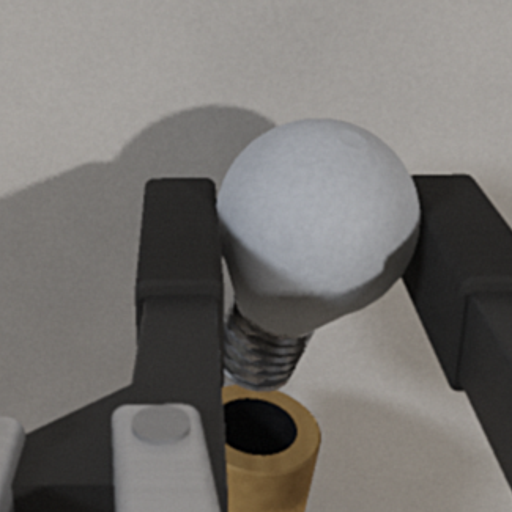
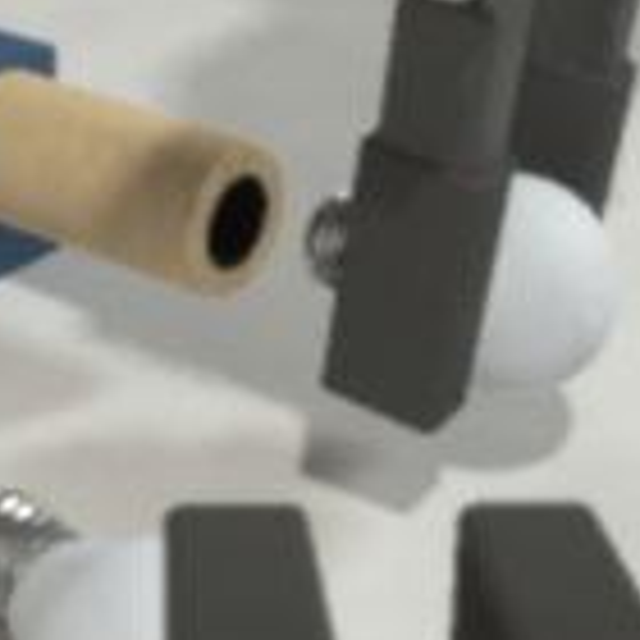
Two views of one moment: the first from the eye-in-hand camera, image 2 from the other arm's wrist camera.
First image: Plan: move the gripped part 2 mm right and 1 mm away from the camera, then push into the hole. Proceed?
No. Tilt the gripped part's tail end 10 degrees left and 8 degrees away from the camera, pivoting on its leading end. Then make that move, and guide it straight in.

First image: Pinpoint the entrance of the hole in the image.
[255, 425]

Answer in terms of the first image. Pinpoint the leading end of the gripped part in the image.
[252, 361]

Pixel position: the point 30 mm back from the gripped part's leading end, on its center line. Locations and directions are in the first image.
[325, 198]

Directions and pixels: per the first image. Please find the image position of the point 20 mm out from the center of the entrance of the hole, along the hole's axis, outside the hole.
[274, 316]

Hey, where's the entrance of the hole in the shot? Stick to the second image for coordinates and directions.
[237, 222]

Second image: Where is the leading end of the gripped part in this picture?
[335, 238]

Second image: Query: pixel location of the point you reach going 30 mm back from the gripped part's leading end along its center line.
[531, 292]

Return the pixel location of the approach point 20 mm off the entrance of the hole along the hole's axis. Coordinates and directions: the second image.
[374, 271]

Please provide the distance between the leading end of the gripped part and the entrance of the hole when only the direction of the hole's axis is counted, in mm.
13 mm

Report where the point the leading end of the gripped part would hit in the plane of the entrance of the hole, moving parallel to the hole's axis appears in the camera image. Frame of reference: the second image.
[248, 208]

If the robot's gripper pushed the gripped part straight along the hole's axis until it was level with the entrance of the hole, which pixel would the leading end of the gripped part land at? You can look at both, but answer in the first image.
[240, 429]
